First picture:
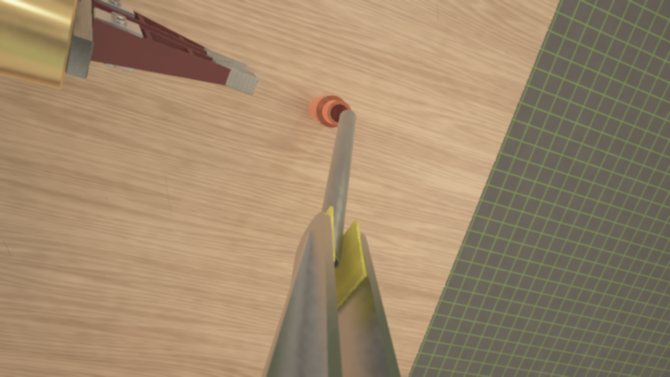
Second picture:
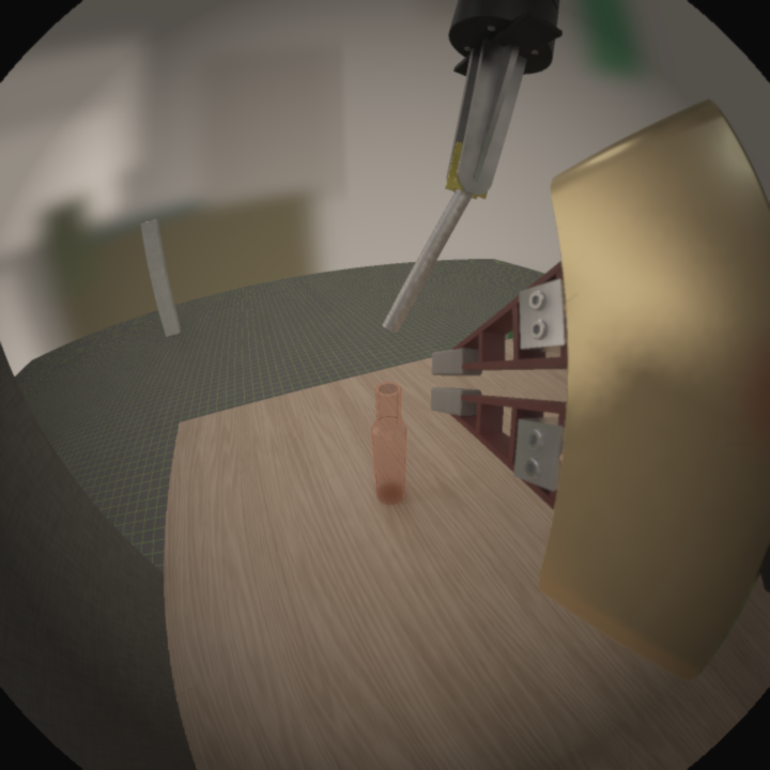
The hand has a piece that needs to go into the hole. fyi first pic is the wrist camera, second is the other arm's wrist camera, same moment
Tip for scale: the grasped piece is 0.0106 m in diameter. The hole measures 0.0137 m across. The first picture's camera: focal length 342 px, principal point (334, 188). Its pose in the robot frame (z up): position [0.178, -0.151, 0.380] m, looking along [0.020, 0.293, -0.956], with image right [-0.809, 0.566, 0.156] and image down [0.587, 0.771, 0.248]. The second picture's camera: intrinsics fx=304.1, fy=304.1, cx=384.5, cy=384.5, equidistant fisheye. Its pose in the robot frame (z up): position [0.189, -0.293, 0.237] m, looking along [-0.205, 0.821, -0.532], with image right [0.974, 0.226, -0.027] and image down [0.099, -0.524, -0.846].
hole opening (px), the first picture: (339, 113)
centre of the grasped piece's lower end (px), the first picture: (348, 117)
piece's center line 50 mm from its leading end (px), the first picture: (341, 163)
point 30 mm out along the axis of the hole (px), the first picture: (346, 115)
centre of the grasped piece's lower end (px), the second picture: (389, 328)
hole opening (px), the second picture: (388, 388)
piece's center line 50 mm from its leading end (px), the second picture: (427, 258)
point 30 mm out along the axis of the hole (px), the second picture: (387, 350)
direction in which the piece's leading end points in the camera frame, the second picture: [-0.45, 0.80, 0.39]
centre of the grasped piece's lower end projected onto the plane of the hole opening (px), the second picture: (391, 389)
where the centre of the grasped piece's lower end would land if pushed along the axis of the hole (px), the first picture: (336, 114)
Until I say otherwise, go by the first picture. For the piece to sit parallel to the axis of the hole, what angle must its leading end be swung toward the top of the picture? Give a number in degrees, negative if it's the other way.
-25
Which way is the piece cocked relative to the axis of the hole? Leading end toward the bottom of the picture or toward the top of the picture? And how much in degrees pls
up, 25°
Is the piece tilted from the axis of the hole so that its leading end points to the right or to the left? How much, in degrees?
right, 14°
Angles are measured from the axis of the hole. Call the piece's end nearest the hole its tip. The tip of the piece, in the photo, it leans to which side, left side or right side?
right
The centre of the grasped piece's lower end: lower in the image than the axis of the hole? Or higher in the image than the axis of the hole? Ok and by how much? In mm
lower, 0.8 mm
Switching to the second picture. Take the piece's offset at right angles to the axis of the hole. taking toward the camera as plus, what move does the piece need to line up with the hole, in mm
-1.2 mm
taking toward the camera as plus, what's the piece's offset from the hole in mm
+1.2 mm
